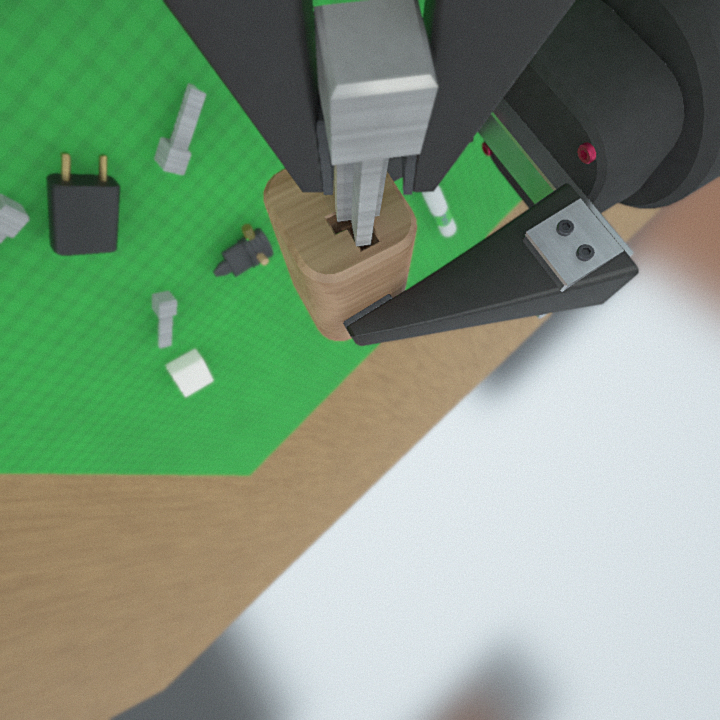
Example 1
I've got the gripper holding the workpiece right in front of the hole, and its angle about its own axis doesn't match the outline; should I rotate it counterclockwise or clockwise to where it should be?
Rotate it 19° counterclockwise.

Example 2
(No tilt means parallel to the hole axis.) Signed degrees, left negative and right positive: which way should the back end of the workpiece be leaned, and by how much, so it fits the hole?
-3°

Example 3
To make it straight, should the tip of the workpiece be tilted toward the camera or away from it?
The tip should be tilted 5° toward the camera.
